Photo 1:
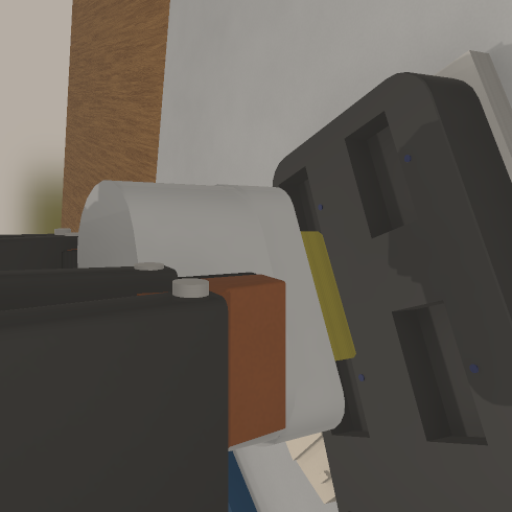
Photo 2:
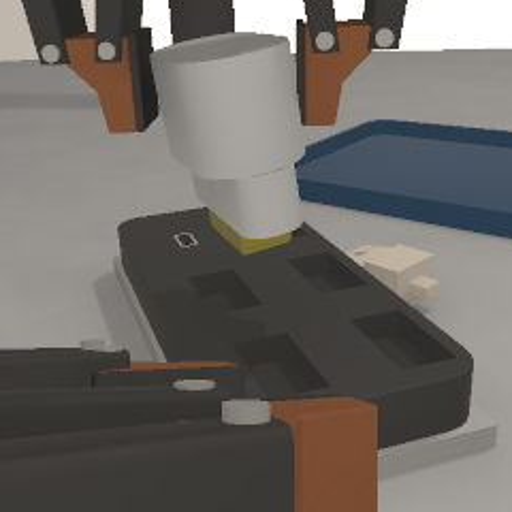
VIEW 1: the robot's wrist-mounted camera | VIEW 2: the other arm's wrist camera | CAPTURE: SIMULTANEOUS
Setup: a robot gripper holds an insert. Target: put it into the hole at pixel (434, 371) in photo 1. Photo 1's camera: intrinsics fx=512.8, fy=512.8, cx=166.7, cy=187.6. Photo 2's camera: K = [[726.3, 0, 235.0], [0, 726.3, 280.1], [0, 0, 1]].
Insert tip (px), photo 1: (317, 298)
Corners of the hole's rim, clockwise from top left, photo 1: (391, 311), (443, 300), (488, 445), (426, 441)
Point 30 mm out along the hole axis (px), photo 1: (338, 386)
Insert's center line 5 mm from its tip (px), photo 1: (303, 299)
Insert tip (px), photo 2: (249, 234)
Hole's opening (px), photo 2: (223, 290)
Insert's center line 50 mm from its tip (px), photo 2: (218, 70)
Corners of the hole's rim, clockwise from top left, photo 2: (187, 277), (233, 269), (263, 304), (212, 314)
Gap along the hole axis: 27.2 mm
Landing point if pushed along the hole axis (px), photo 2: (253, 312)
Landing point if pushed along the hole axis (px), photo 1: (399, 292)
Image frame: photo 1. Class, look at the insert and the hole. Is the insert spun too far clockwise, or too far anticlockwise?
anticlockwise
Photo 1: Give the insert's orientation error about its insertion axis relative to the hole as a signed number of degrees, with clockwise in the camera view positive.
-2°
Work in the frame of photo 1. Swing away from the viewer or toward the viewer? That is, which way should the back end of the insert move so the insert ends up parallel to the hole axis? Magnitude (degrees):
Away, 7°
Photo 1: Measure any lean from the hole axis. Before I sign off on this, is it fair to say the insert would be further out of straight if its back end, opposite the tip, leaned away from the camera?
No
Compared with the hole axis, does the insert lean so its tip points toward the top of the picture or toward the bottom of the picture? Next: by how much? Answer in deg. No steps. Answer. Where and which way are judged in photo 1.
Up, 1°
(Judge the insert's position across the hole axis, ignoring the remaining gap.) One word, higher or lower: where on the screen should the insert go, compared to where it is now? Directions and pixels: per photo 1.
lower
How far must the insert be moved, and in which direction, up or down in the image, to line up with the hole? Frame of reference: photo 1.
20.5 mm down
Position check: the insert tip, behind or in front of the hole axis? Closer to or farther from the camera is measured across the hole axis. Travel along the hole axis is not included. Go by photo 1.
Behind
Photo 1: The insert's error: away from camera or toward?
Away from the camera.
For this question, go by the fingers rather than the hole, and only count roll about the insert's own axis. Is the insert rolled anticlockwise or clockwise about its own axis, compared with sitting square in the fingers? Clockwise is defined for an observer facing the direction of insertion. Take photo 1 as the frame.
Anticlockwise
